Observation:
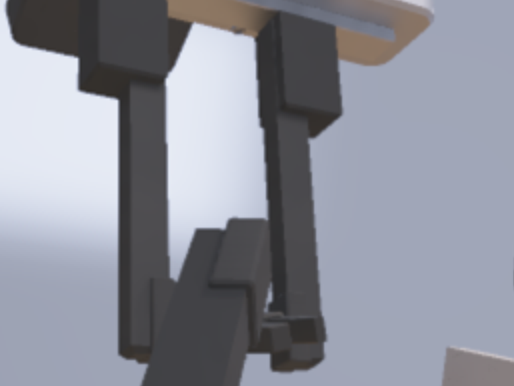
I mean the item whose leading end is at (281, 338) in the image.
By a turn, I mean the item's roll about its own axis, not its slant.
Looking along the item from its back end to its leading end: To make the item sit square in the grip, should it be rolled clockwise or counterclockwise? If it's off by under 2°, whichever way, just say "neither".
counterclockwise
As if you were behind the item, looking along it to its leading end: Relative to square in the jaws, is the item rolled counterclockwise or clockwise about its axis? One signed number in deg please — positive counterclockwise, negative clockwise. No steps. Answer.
-15
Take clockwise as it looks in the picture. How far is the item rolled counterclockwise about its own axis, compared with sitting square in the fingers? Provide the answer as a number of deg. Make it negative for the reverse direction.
15
